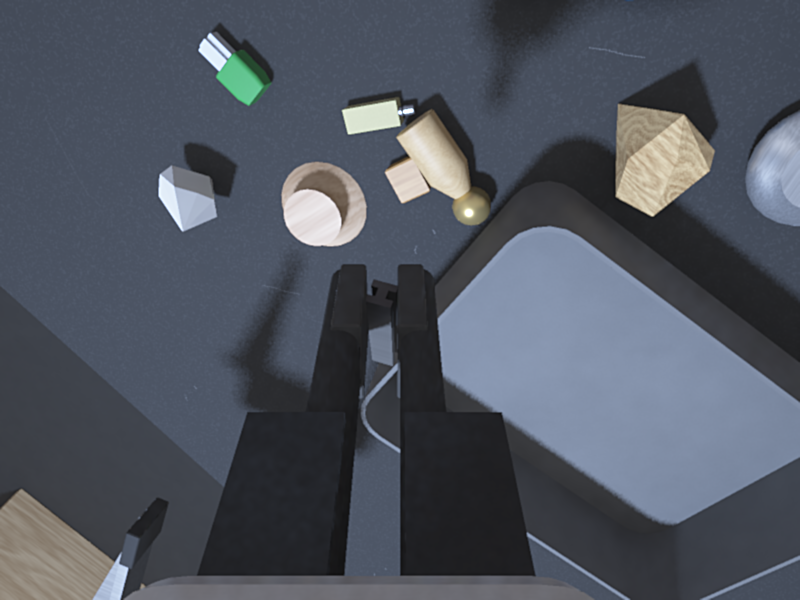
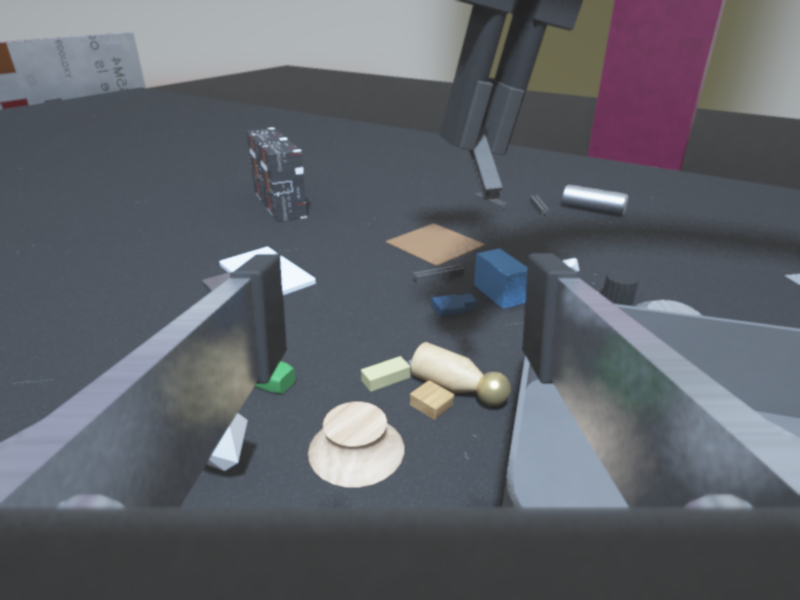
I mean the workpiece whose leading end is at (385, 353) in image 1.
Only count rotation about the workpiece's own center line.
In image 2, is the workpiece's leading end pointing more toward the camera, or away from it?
Toward
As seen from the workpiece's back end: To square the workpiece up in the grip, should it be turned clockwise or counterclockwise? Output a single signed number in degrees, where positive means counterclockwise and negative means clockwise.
+17
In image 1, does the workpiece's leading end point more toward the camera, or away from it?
Away
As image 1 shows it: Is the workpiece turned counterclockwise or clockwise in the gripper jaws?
Clockwise
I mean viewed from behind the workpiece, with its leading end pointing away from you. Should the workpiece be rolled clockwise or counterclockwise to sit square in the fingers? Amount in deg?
Counterclockwise, 17°
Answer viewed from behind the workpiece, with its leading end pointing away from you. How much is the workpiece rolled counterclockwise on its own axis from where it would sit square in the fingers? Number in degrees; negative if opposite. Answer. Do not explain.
-17
